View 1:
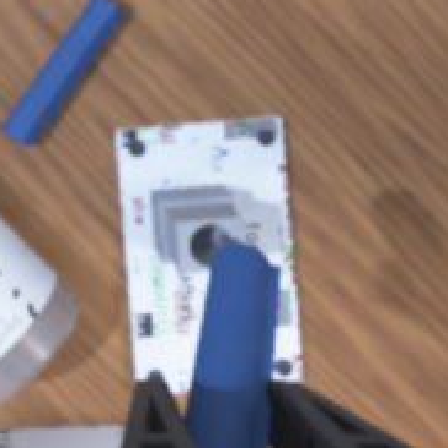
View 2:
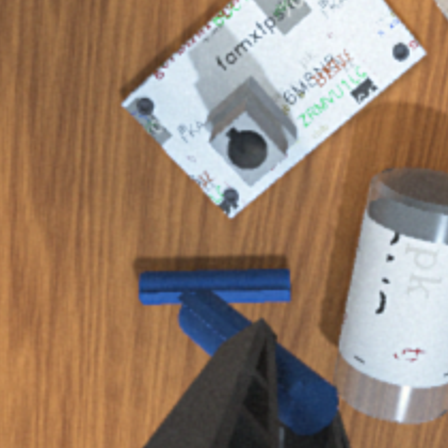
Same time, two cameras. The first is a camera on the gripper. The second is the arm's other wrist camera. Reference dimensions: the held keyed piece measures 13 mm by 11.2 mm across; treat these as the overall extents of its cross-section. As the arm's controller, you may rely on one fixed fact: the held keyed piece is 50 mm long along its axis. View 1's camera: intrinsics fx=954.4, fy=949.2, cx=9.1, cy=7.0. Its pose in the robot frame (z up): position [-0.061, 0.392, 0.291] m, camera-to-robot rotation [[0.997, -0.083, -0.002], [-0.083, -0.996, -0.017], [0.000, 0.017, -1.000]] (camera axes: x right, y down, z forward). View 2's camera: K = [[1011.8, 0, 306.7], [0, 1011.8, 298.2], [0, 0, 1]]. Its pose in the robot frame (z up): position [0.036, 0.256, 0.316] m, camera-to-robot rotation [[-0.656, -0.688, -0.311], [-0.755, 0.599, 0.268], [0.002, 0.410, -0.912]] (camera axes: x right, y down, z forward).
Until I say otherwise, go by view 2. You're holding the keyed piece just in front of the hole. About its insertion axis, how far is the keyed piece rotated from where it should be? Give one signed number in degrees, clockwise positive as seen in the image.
+5°

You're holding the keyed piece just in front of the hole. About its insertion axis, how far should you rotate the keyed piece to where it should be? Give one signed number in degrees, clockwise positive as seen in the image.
-5°

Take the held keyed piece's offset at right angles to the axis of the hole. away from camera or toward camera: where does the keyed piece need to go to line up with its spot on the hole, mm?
toward camera, 18.2 mm

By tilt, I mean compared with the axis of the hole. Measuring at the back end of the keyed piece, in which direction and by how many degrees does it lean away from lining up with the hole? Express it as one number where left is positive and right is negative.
-30°

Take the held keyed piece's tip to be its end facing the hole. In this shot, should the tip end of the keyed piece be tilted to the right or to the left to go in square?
It should be tilted to the right.

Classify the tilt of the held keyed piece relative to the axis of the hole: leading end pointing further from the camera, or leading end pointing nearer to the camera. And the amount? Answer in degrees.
8 deg further

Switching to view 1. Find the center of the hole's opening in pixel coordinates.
(210, 245)

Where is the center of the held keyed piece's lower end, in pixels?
(241, 264)

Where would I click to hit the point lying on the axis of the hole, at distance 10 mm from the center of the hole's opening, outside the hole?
(219, 256)

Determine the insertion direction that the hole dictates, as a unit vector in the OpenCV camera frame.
[0.00, -0.02, 1.00]

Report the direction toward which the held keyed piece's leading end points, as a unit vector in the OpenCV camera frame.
[0.29, -0.43, 0.85]

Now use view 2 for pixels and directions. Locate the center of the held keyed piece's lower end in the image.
(200, 313)

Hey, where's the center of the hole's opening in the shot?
(247, 150)

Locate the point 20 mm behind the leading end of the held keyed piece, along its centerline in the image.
(241, 347)

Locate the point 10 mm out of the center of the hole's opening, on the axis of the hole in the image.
(245, 160)

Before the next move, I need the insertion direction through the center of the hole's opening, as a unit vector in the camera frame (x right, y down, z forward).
[0.00, -0.41, 0.91]

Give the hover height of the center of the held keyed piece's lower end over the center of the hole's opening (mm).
72.0

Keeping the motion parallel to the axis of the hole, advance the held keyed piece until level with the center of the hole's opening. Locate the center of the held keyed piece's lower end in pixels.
(223, 207)

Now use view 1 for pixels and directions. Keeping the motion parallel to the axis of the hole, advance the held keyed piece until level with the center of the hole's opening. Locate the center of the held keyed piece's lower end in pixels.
(175, 186)
